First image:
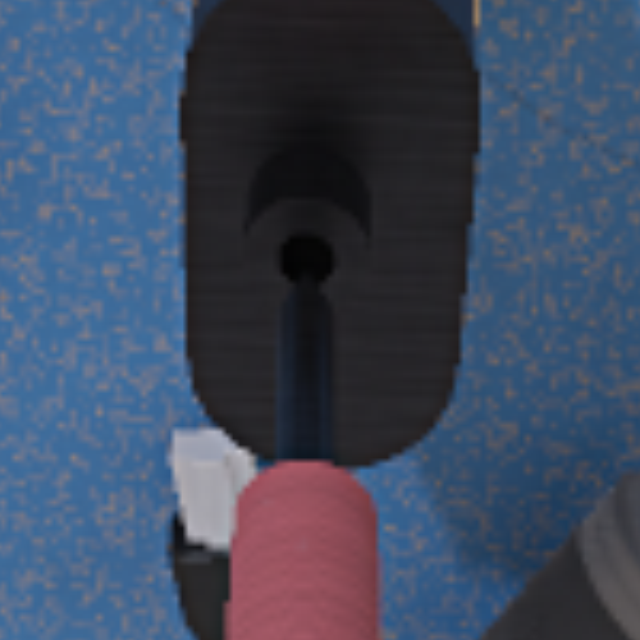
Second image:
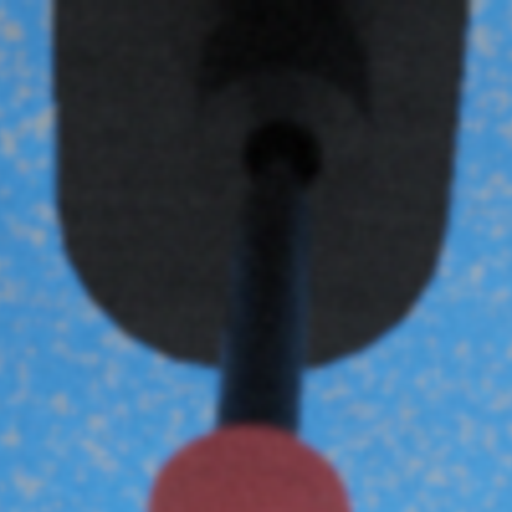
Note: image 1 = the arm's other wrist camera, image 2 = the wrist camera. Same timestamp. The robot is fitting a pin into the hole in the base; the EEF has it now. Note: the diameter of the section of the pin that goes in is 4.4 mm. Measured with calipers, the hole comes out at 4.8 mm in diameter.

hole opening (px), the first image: [306, 260]
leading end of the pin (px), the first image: [306, 274]
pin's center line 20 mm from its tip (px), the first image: [306, 408]
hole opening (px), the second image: [281, 158]
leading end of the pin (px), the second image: [280, 159]
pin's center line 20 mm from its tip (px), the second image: [264, 351]
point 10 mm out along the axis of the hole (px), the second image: [278, 248]
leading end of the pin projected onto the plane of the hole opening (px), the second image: [280, 148]
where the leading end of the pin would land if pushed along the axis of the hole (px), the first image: [307, 266]
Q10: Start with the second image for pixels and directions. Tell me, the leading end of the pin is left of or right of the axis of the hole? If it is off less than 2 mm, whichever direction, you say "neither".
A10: neither
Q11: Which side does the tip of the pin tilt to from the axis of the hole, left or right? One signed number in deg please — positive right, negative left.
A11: 1.4
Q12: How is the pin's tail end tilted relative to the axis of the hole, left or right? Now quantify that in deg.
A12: 1.4 degrees left
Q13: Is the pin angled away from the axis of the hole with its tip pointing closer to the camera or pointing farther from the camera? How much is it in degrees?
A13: 0.2 degrees closer
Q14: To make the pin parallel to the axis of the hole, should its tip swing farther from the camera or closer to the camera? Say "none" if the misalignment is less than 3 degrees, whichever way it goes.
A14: none
